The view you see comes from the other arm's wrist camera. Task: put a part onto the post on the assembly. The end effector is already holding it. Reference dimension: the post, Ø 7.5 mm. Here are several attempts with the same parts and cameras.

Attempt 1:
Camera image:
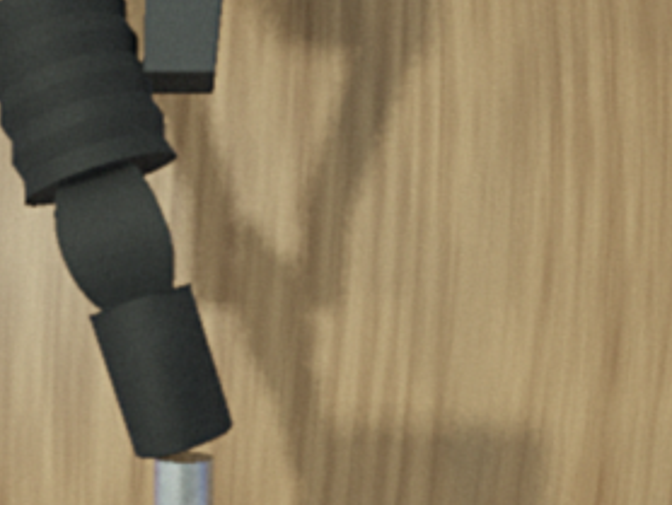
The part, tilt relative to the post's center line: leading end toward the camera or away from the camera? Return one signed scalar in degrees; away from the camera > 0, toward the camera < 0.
+1
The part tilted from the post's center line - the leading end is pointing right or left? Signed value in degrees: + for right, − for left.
+18
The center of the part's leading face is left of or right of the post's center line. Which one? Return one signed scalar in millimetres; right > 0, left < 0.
+0.1

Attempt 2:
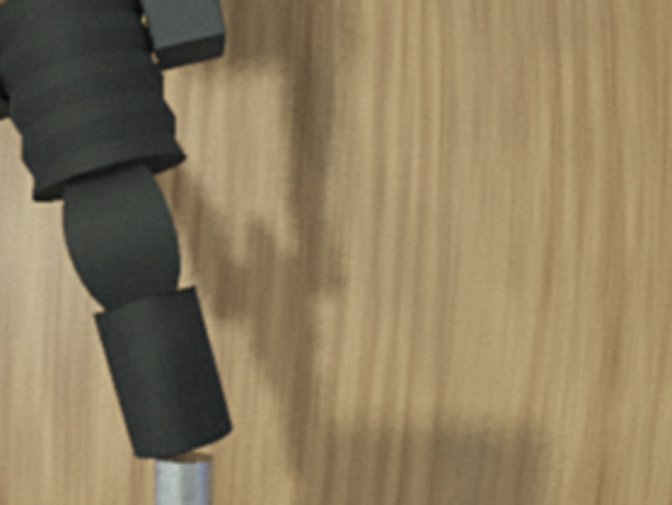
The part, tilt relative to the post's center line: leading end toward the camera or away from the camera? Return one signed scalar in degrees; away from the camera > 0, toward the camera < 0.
+1
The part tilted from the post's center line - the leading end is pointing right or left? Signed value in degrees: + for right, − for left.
+16
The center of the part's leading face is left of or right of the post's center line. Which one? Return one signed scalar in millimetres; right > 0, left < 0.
0.0

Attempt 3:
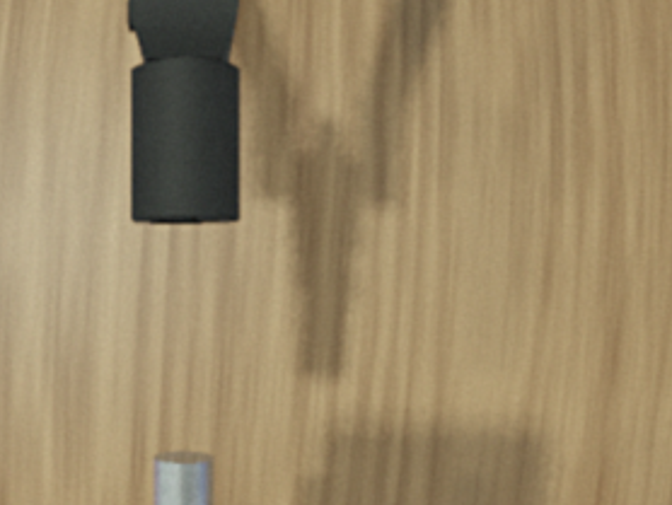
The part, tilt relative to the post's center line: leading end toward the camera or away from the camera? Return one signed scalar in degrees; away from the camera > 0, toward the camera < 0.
+2
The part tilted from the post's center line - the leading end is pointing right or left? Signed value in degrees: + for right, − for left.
+1
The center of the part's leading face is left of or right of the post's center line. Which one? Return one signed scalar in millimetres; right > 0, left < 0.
0.0

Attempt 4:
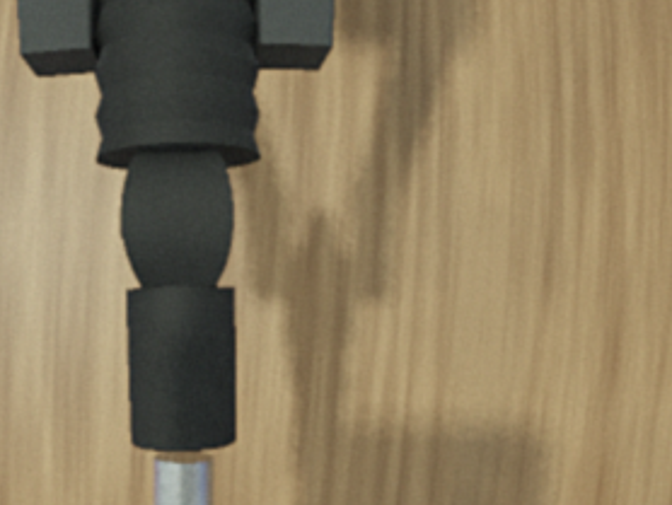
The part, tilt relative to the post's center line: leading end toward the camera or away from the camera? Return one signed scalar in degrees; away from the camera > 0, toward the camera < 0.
0
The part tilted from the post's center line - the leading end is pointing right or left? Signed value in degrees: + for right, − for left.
+2
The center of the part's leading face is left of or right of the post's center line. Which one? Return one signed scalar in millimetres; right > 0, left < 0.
0.0
